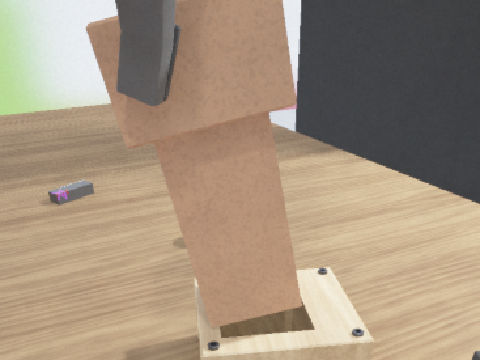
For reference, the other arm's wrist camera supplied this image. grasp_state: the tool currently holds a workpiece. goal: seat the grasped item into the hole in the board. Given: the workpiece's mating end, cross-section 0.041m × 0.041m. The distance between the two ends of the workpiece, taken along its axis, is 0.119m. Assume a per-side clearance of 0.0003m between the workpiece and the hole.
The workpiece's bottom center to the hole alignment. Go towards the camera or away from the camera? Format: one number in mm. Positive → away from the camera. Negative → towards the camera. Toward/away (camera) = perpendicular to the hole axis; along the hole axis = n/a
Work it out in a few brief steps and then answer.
Bottom at [250, 293], hole at [260, 307]
Gap along the axis ≈ 5.5 mm
Pushed straight in, it lands at [250, 303]
Its miss has a component of 4.8 px away from the camera
Scale that way ≈ 1.14 px/mm
Offset = 4.8 / 1.14 = 4.2 mm
Answer: -4.2
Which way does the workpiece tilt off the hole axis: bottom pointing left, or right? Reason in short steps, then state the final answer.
Bottom at [250, 293]
50 mm back along its center line: [226, 193]
If it were straight, that would be at [250, 190]
The difference has a component of 23.5 px left
At about 2.4 px/mm, that's 23.5 / 2.4 = 9.8 mm
Its top leans asin(9.8 / 50) = 11° that way, so its bottom points right
Answer: right
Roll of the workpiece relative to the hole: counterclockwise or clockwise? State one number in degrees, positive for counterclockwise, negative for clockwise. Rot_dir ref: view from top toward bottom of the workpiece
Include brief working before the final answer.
Across its bottom, its midline runs from [208, 303] to [292, 283]
Matched to the hole, that would run from [208, 304] to [292, 282]
So it's rolled about 1° clockwise
Answer: -1
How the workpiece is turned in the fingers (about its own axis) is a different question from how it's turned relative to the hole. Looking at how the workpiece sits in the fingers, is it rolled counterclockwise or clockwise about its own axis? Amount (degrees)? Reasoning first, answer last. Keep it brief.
Across its bottom, its midline runs from [208, 303] to [292, 283]
Square in the fingers, that would run from [211, 293] to [292, 293]
So it's rolled about 24° counterclockwise
Answer: 24° counterclockwise
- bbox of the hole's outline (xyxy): [213, 282, 315, 338]
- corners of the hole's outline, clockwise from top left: [213, 289], [294, 282], [315, 329], [221, 338]
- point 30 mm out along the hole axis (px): [261, 250]
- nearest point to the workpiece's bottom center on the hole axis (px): [260, 298]
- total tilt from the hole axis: 11°
